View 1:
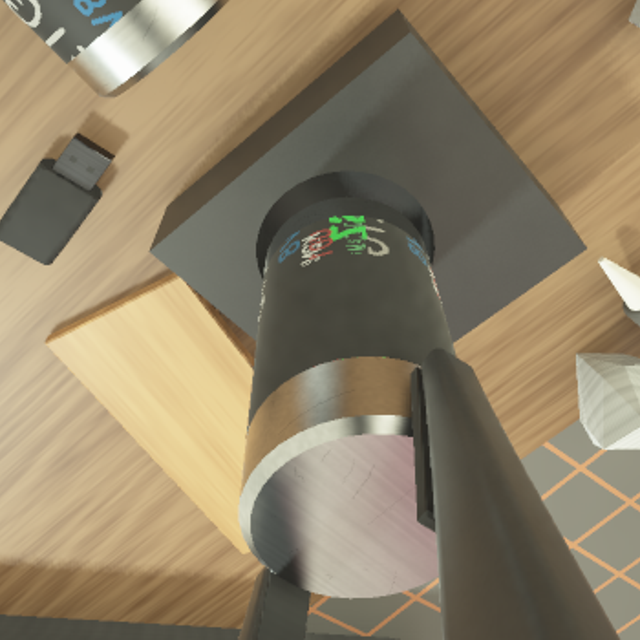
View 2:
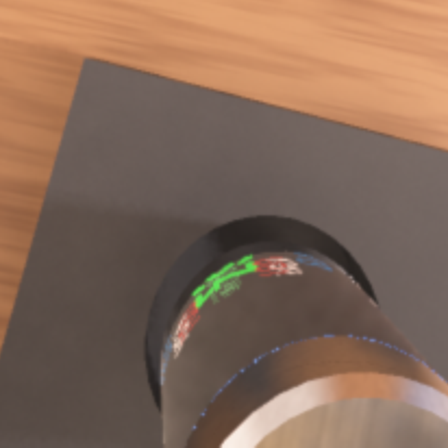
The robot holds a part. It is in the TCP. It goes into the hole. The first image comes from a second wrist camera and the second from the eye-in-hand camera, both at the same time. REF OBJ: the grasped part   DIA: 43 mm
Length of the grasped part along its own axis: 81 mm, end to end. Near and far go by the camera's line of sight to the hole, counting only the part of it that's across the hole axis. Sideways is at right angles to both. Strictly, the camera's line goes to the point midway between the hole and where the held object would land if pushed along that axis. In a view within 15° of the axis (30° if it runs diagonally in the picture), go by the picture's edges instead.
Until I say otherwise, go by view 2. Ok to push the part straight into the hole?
Yes. It's lined up and straight, so slide it straight in.
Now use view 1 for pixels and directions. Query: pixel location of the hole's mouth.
(346, 252)
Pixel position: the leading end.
(347, 266)
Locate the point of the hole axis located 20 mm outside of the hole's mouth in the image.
(349, 293)
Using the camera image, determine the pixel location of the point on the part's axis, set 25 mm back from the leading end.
(351, 322)
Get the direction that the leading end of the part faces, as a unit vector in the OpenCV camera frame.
[-0.09, -0.45, 0.89]
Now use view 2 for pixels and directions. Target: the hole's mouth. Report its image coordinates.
(265, 342)
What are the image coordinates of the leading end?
(270, 355)
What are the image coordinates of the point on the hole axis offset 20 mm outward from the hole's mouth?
(279, 376)
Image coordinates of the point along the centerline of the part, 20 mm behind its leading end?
(285, 392)
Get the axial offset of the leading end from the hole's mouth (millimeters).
7.4 mm
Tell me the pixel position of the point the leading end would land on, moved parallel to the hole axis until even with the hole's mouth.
(265, 344)
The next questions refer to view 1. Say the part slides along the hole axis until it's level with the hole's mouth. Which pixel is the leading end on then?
(345, 252)
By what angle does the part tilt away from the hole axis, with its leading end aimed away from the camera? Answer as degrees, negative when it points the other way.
0.0
